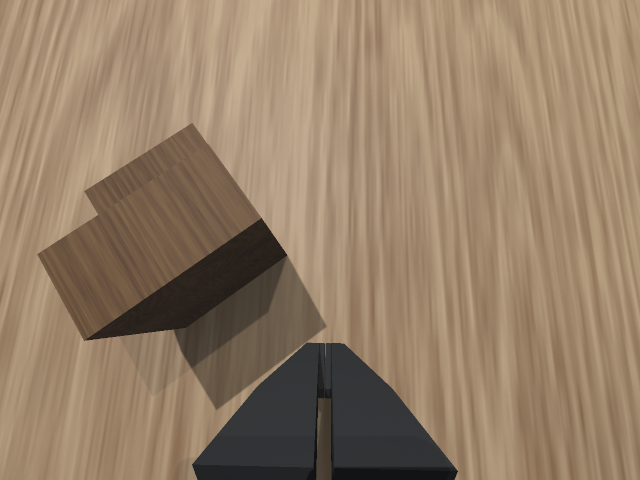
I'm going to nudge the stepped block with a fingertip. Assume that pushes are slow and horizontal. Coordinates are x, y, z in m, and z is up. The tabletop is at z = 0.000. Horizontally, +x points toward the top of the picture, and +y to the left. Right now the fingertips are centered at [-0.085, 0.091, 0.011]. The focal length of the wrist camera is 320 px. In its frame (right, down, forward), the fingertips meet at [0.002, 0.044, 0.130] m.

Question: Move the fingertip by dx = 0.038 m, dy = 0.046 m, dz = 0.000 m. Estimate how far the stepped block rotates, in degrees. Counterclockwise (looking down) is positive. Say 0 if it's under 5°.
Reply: 0
